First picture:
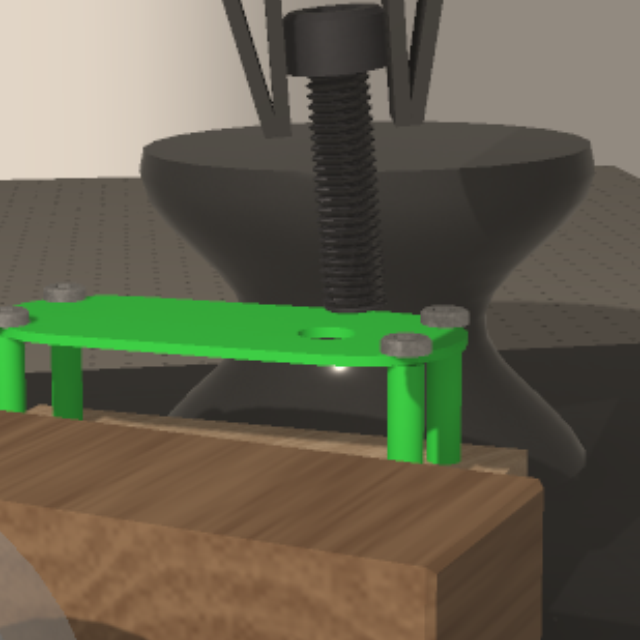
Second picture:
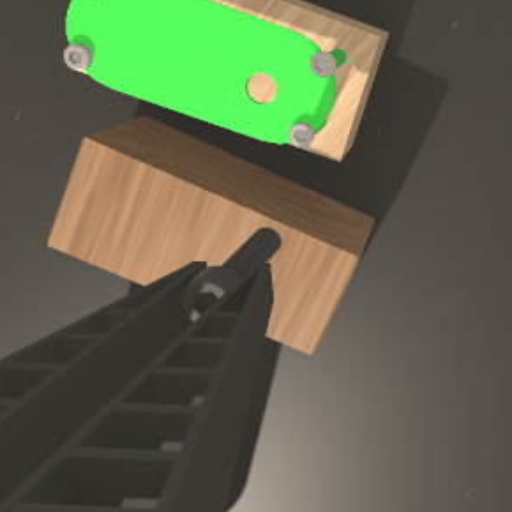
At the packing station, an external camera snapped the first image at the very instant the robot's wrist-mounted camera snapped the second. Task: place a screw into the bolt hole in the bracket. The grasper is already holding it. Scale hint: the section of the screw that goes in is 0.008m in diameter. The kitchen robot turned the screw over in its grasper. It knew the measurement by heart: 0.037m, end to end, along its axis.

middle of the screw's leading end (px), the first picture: (354, 306)
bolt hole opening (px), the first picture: (326, 333)
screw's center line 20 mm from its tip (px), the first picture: (343, 147)
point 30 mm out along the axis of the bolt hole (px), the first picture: (326, 126)
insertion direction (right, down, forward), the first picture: [0.03, 0.98, 0.17]
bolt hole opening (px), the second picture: (261, 88)
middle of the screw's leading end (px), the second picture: (267, 240)
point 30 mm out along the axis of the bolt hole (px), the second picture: (222, 106)
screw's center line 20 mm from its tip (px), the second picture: (238, 272)
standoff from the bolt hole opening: 12 mm
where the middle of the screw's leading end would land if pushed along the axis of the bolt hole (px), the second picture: (279, 225)
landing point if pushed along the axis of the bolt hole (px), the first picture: (355, 398)
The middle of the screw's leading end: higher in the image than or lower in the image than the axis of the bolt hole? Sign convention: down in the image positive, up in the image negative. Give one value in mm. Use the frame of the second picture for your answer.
39
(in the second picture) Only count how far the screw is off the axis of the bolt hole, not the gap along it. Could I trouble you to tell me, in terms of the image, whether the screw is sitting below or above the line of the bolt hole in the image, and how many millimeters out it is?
Below, 39 mm
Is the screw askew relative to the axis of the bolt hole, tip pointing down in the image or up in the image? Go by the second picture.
up
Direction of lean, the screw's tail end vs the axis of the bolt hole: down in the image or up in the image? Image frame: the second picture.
down
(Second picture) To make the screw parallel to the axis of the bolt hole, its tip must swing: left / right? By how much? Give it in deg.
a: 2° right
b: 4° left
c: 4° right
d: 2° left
b
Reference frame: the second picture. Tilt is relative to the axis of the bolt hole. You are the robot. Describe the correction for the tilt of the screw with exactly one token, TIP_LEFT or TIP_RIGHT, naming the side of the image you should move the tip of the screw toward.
TIP_LEFT
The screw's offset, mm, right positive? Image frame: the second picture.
2 mm
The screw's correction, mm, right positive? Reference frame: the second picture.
-2 mm
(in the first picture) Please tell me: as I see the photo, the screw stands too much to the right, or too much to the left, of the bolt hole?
Too much to the right
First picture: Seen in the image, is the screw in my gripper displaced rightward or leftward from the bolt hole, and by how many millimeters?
Rightward, 4 mm
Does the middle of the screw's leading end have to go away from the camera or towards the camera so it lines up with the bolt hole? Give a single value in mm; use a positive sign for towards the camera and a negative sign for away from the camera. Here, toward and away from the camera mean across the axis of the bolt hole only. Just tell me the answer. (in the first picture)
-39
